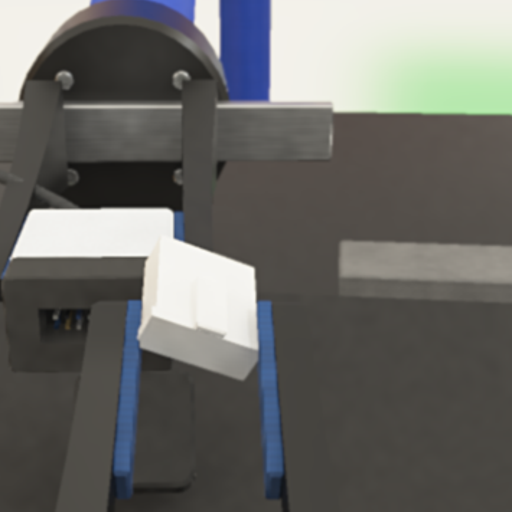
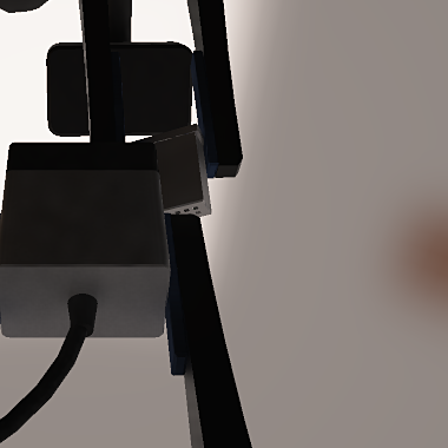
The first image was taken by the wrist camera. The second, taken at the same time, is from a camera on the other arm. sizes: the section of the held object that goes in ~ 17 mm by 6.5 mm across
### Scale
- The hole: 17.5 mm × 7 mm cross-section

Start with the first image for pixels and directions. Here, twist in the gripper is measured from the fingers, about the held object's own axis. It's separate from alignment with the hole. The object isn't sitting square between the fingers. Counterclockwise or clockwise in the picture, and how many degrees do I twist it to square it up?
Counterclockwise, 24°

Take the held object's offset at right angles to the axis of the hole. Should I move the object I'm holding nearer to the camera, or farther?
I should move it farther.

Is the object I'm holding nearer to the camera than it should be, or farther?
It's nearer than it should be.

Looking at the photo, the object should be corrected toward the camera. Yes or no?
No

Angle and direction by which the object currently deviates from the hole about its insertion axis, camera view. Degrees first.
24° clockwise

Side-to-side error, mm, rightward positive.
18 mm

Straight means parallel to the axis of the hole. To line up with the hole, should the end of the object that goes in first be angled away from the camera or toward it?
away
